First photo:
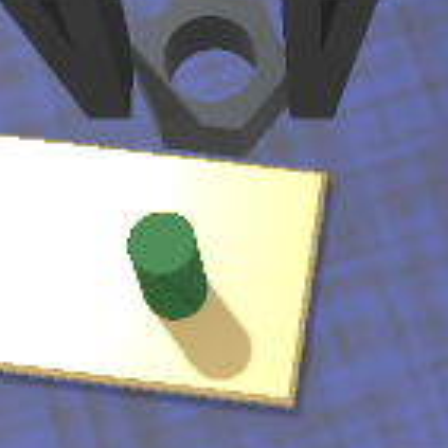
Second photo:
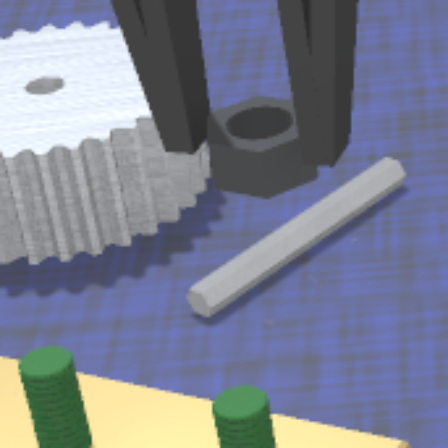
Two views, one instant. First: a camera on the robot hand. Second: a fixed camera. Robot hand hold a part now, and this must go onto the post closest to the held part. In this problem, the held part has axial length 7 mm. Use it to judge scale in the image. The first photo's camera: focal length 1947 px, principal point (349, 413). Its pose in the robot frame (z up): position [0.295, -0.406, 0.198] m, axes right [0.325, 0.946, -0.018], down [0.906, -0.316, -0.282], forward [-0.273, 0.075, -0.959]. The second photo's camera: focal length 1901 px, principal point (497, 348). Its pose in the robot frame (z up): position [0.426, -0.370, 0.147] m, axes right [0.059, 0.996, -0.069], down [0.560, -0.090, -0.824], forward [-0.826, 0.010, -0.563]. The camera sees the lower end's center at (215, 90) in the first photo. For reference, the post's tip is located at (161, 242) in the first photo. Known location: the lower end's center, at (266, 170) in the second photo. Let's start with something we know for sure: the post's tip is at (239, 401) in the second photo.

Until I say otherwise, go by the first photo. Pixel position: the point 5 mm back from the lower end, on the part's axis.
(211, 67)

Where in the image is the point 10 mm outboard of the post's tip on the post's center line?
(150, 207)

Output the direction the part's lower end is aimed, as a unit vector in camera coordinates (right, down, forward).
[0.00, 0.27, 0.96]

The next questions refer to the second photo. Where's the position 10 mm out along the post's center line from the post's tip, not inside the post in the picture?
(229, 340)

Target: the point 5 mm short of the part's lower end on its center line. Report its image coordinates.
(261, 135)

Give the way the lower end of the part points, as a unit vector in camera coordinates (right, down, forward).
[0.06, 0.81, 0.58]

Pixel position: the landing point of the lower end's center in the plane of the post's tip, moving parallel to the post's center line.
(303, 404)

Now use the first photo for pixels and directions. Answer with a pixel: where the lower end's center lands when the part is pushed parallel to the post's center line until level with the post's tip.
(242, 235)

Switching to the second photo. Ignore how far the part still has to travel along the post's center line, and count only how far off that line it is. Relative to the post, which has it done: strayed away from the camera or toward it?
toward

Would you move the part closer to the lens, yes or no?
No

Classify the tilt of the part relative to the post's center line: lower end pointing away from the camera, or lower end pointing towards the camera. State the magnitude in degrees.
away, 1.3°
